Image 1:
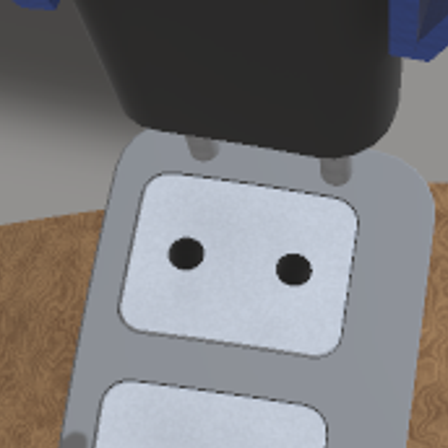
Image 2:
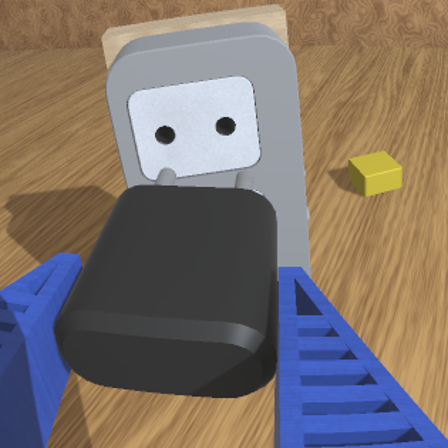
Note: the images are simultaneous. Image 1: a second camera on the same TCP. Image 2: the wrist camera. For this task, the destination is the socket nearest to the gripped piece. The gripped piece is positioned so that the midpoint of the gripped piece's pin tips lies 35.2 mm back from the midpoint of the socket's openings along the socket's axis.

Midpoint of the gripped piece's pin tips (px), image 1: [270, 161]
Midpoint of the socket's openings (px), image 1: [240, 261]
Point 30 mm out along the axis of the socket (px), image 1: [250, 189]
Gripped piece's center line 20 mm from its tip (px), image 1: [256, 85]
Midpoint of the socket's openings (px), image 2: [195, 130]
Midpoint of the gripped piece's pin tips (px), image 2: [206, 175]
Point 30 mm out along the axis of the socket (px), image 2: [198, 176]
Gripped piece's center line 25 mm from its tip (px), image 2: [191, 235]
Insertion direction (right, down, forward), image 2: [-0.13, -0.34, 0.93]
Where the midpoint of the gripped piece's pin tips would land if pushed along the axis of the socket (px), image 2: [200, 122]
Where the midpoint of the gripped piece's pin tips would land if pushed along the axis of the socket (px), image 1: [254, 250]
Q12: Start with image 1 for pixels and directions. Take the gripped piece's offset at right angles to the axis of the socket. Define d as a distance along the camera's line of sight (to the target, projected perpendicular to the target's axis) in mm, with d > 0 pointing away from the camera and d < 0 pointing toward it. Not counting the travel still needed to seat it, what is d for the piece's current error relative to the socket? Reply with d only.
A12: 2.5
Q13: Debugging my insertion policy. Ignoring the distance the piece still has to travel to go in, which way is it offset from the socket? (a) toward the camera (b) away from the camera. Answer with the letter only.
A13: b
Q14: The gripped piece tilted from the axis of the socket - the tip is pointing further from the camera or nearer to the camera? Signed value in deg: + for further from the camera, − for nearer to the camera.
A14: 0
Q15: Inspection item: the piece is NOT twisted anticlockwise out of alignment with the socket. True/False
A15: True
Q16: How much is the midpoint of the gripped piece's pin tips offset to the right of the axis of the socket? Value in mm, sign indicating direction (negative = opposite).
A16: 2.2
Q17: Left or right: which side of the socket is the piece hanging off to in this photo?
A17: right
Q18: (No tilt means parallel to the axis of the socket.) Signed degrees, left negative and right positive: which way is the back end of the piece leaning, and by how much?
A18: -10°
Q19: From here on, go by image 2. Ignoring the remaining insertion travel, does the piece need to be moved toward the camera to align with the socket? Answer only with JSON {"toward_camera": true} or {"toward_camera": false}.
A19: {"toward_camera": false}
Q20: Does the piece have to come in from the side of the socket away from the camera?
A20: No
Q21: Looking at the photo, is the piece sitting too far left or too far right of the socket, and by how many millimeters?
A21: Too far right, 1.9 mm
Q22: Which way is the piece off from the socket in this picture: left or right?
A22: right
